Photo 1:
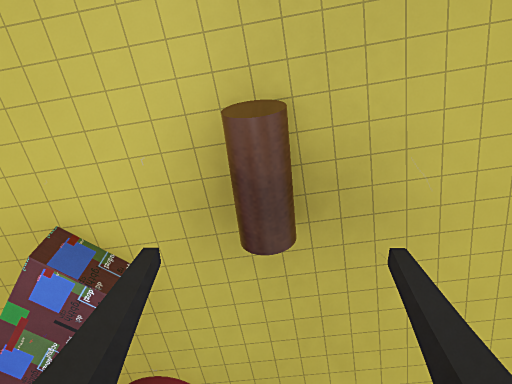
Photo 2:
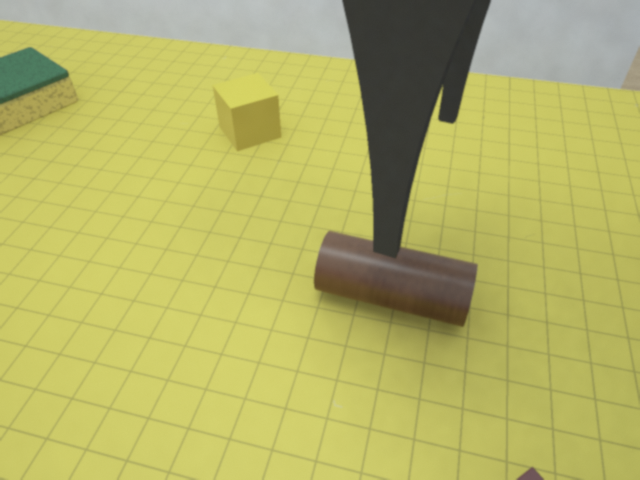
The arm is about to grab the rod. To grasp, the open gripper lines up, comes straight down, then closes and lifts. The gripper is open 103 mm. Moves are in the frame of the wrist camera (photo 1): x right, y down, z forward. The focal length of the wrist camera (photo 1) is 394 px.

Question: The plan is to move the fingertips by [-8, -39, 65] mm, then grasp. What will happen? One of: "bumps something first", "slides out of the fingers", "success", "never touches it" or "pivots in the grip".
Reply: success

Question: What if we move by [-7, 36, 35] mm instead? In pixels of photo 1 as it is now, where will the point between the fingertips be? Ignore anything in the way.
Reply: [256, 310]

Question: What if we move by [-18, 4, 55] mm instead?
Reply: [238, 246]
